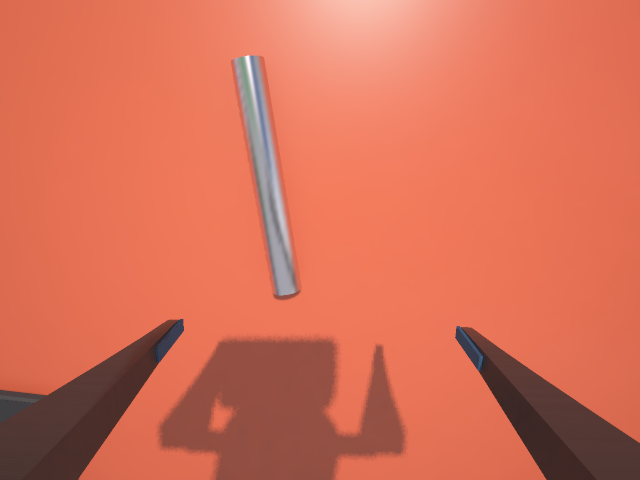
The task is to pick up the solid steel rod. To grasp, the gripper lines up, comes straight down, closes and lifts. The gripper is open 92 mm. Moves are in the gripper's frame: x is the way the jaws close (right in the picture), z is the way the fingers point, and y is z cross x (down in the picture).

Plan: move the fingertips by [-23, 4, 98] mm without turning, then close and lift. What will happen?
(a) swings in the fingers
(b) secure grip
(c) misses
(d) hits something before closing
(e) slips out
e

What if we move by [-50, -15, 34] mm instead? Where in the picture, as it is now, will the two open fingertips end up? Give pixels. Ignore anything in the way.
[91, 253] and [312, 258]

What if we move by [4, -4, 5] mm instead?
[198, 307] and [463, 313]

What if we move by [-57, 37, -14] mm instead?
[1, 443] and [282, 451]

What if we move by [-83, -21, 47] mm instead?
[31, 229] and [237, 234]

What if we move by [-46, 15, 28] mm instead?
[99, 325] and [318, 331]
